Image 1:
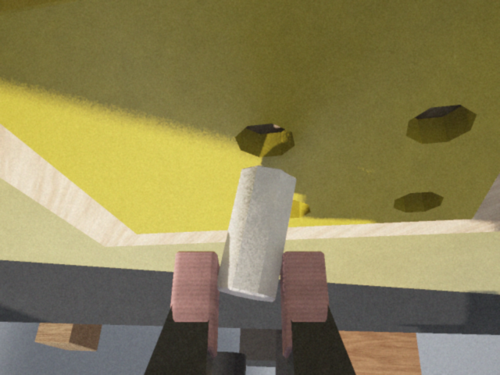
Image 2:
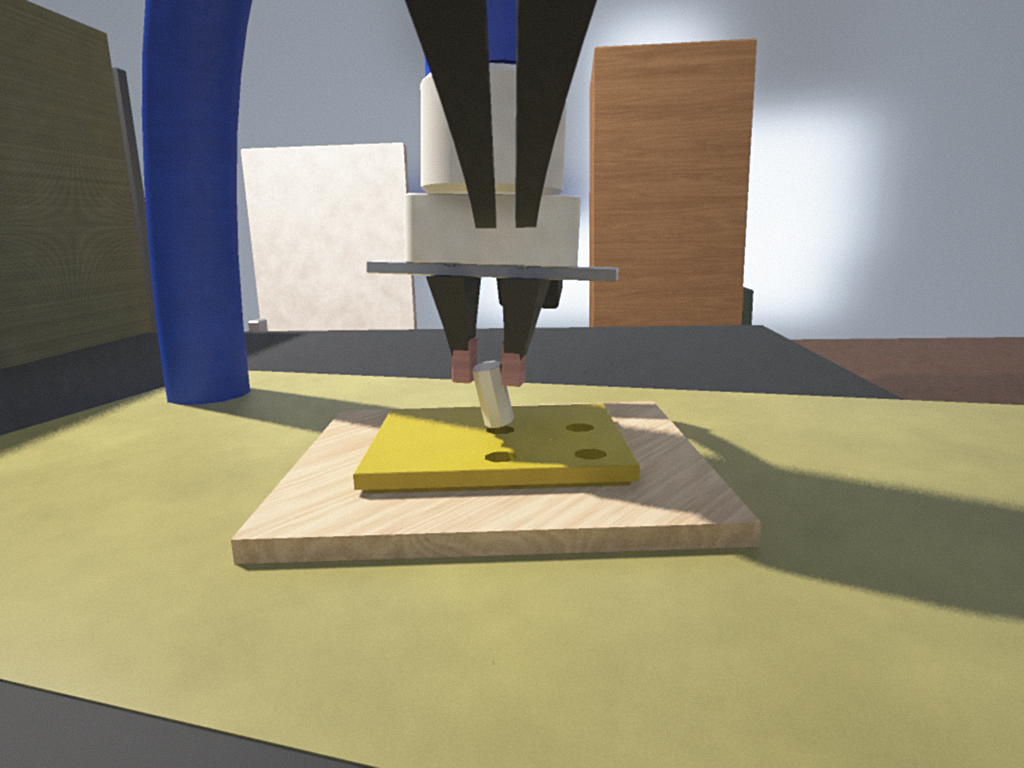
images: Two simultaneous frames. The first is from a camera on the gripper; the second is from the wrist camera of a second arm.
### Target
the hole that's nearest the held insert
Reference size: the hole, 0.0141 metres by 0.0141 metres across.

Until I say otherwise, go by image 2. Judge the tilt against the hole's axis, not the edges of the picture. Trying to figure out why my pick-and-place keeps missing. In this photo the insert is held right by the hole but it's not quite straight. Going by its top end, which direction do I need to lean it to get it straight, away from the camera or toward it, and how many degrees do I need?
Away from the camera, 5.8°
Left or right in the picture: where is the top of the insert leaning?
Left
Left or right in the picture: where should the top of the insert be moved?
Right
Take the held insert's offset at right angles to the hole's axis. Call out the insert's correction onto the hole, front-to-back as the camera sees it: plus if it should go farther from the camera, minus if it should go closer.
+6.8 mm
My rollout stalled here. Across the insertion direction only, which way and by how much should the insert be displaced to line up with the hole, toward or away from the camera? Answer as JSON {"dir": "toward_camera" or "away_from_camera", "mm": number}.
{"dir": "away_from_camera", "mm": 6.8}
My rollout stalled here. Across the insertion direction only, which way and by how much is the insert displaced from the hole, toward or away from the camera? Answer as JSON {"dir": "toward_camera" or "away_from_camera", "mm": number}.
{"dir": "toward_camera", "mm": 6.8}
